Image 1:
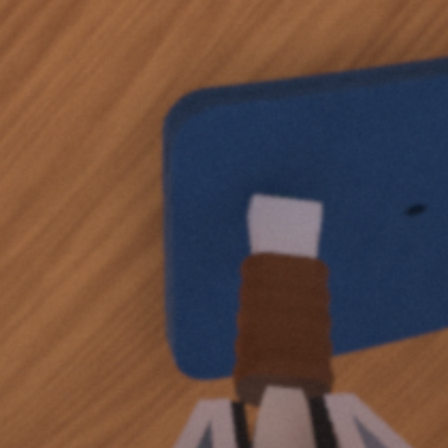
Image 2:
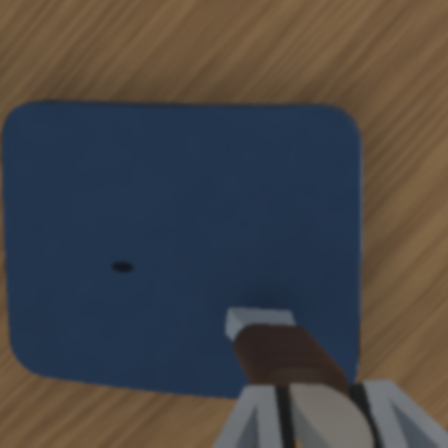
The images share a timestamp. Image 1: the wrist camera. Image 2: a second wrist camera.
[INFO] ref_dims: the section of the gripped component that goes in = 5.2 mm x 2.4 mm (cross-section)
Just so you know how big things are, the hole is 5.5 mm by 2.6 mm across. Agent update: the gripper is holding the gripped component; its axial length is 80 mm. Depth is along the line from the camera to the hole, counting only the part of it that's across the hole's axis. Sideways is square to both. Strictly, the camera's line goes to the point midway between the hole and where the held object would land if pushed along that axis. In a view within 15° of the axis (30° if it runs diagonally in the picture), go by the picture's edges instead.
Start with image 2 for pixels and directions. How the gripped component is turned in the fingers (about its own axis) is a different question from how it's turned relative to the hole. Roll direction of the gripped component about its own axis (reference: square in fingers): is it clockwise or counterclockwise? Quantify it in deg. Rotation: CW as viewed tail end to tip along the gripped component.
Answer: Clockwise, 6 deg
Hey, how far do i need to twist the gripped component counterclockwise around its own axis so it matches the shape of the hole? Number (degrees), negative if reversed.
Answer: 7
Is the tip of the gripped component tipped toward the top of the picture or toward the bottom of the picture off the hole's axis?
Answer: Down
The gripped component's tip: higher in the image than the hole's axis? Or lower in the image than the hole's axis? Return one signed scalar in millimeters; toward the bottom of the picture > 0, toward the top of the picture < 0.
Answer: 9.4
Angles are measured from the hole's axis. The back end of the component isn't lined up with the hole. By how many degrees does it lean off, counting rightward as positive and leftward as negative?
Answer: +19°
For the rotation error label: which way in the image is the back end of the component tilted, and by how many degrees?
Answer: Right, 19°
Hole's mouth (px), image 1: [415, 210]
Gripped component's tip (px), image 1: [285, 197]
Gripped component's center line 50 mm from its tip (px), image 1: [283, 387]
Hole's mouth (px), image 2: [122, 267]
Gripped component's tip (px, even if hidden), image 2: [255, 318]
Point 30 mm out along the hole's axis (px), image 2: [71, 307]
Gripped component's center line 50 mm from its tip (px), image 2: [303, 389]
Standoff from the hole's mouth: 0.9 mm
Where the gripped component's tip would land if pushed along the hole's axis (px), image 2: [255, 316]
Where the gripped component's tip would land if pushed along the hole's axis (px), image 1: [283, 194]
